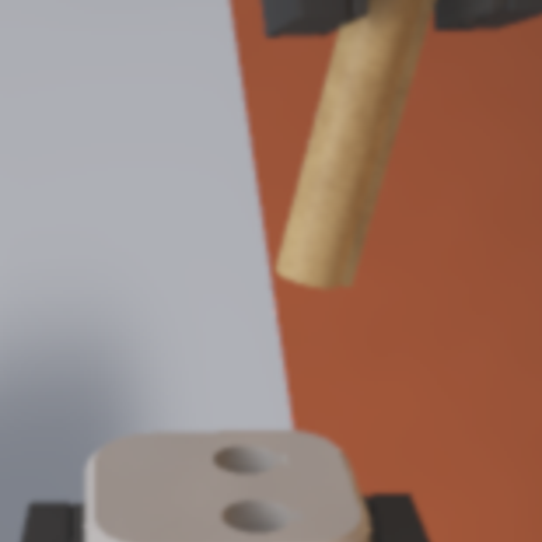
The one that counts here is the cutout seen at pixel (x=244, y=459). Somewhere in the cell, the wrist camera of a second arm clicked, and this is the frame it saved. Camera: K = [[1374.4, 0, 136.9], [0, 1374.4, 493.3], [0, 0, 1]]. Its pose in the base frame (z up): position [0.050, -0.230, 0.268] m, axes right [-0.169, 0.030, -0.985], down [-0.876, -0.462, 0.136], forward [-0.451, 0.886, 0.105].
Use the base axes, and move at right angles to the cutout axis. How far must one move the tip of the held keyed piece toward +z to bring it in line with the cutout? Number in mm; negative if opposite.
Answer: 6.3

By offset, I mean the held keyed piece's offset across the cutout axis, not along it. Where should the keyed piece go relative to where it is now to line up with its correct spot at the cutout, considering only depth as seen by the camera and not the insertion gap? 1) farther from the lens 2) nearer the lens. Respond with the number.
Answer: 1

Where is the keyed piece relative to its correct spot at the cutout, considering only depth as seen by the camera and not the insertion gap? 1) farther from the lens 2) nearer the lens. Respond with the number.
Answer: 2

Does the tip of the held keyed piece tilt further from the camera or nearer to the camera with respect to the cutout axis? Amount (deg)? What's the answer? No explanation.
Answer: Nearer, 3°

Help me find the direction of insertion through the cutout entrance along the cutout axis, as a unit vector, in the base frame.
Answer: [-0.99, 0.00, 0.15]

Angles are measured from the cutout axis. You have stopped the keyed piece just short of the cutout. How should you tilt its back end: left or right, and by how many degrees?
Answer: Left, 13°

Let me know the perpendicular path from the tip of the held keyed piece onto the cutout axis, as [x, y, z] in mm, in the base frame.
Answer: [1.0, 3.0, 6.3]
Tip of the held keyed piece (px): [308, 276]
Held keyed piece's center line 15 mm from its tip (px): [345, 141]
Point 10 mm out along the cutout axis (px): [246, 382]
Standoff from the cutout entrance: 23.8 mm
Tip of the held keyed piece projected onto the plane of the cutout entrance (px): [300, 470]
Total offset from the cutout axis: 7.1 mm
